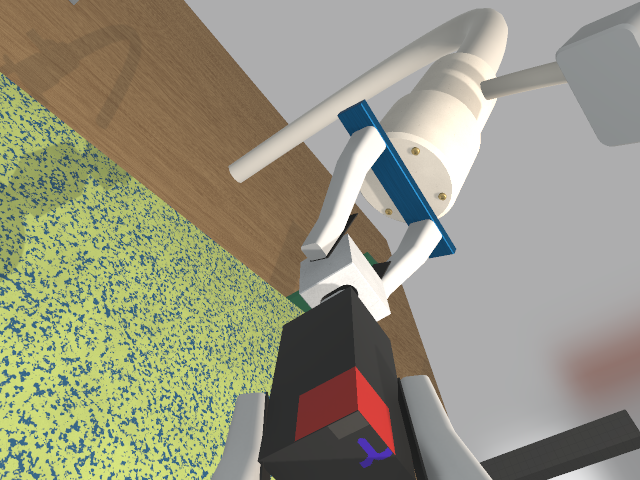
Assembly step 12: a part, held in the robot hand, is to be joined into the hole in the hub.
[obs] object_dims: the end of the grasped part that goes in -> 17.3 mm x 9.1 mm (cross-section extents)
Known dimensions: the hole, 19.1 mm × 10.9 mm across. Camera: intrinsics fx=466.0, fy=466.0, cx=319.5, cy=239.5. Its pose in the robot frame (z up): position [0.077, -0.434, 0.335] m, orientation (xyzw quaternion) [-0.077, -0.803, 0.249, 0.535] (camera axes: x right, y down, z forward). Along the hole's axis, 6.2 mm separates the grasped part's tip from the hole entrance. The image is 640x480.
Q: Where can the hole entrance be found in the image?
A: (339, 299)
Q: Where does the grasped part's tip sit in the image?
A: (336, 302)
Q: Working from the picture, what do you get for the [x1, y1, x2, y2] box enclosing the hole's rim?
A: [320, 284, 358, 313]
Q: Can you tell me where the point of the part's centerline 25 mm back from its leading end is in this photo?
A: (336, 333)
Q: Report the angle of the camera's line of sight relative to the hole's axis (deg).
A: 32.9
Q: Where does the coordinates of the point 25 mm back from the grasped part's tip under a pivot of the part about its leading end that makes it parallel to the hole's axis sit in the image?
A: (339, 336)
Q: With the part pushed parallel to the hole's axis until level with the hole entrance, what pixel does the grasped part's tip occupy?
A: (336, 294)
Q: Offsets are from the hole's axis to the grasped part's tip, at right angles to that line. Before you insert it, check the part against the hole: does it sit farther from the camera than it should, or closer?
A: Closer
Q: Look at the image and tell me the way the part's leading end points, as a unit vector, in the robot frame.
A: [-0.79, -0.61, -0.07]
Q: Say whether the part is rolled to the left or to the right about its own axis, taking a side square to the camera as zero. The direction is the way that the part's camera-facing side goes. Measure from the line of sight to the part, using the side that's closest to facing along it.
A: Left
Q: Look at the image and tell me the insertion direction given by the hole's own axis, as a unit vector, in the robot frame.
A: [-0.74, -0.66, -0.08]
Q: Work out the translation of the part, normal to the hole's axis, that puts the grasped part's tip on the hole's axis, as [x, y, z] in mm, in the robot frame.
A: [-1.8, 2.0, -0.1]
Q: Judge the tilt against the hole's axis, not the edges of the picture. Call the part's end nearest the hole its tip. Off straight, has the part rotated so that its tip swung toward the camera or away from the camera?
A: Away from the camera
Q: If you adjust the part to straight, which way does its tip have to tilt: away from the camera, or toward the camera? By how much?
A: Toward the camera, 3.1 degrees
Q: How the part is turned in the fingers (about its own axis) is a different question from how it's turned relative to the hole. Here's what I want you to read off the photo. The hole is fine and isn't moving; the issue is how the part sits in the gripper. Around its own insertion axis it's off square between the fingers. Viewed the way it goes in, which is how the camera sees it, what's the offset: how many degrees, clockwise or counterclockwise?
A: 28.8 degrees counterclockwise
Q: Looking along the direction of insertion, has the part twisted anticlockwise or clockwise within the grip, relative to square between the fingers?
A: anticlockwise
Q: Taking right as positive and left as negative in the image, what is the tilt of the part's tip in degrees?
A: 2.4°
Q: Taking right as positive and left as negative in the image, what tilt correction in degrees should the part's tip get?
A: -2.4°
